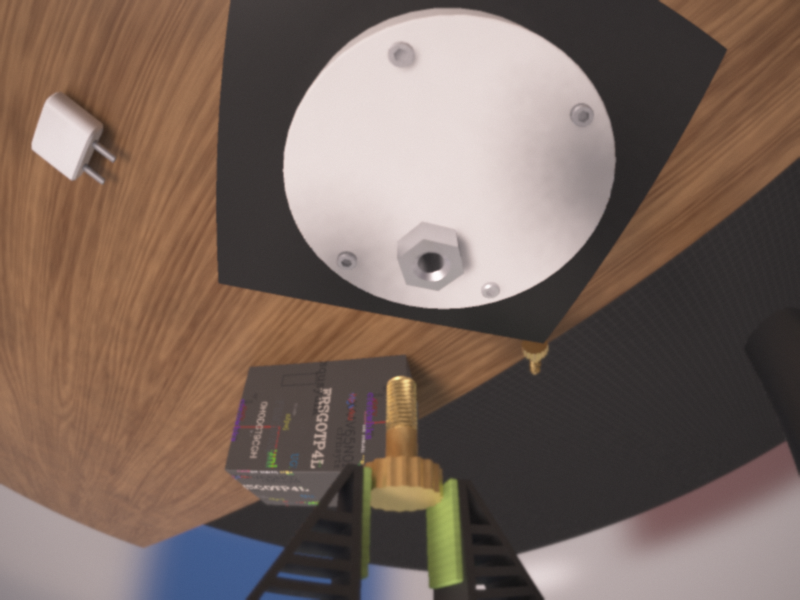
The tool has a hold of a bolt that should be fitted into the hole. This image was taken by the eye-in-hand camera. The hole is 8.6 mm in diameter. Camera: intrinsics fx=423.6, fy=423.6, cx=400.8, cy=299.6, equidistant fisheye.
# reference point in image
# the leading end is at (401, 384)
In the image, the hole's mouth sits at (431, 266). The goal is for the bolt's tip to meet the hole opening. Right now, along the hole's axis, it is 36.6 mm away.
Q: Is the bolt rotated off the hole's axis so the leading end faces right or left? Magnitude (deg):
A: 0°
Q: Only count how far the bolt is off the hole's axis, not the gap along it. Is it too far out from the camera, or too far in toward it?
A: Too far out from the camera, 10.1 mm.
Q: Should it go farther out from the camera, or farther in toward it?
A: Farther in toward the camera, 10.1 mm.
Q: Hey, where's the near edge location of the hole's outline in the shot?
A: (431, 255)
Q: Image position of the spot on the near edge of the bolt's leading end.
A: (400, 376)
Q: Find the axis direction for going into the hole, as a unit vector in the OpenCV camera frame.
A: [0.00, -0.70, 0.71]
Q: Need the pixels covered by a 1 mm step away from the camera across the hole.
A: 2.4
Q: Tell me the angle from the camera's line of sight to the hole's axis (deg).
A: 40°
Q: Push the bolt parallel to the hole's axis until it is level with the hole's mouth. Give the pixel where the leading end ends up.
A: (401, 291)
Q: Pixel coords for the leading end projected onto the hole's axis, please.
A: (438, 360)
